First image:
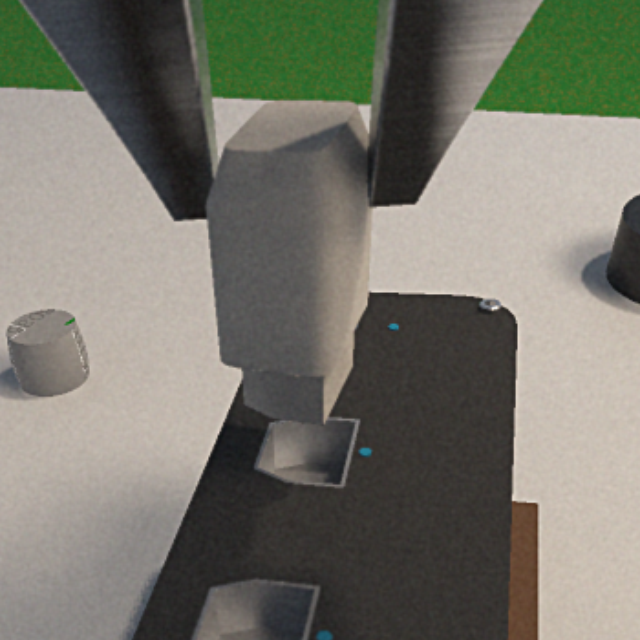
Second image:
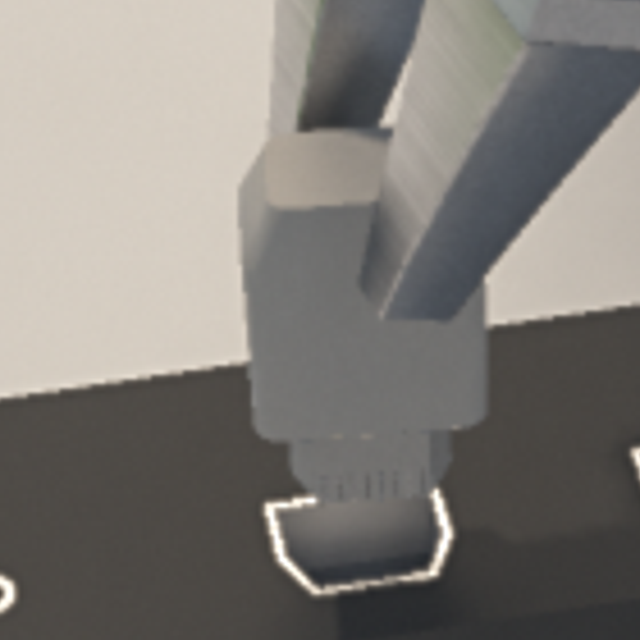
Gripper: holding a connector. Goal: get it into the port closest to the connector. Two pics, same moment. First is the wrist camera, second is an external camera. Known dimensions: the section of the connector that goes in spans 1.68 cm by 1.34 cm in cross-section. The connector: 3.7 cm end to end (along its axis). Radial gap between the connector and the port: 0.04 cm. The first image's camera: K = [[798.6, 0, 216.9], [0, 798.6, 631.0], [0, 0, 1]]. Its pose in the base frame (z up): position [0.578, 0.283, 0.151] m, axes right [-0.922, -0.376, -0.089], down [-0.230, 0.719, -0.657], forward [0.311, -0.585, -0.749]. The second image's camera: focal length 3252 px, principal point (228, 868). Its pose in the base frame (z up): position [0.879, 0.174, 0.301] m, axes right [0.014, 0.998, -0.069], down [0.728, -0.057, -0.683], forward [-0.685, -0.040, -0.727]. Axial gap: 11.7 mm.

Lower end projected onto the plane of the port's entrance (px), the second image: (374, 544)
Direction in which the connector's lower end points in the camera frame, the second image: [0.07, 0.68, 0.73]
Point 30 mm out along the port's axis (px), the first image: (305, 271)
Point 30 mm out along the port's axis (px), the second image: (351, 314)
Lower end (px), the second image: (370, 460)

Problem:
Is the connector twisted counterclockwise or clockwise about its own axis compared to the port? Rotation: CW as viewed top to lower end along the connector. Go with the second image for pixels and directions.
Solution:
Clockwise

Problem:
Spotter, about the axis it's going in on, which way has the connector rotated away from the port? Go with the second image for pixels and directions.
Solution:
Clockwise
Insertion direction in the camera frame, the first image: [0.09, 0.66, 0.75]
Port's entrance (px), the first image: (306, 448)
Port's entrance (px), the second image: (362, 538)
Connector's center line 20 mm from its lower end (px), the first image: (295, 263)

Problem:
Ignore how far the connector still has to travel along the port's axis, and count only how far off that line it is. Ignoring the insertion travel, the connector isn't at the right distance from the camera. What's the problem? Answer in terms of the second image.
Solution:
It's too close to the camera.

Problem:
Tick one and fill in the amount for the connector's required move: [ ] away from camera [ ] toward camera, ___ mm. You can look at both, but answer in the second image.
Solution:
Away from camera, 1.1 mm
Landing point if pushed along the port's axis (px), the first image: (298, 452)
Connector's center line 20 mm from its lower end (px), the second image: (363, 306)
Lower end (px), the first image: (297, 390)

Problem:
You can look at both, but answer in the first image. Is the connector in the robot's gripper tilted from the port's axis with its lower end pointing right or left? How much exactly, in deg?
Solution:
0°

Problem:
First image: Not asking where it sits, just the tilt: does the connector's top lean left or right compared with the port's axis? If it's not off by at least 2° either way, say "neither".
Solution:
neither
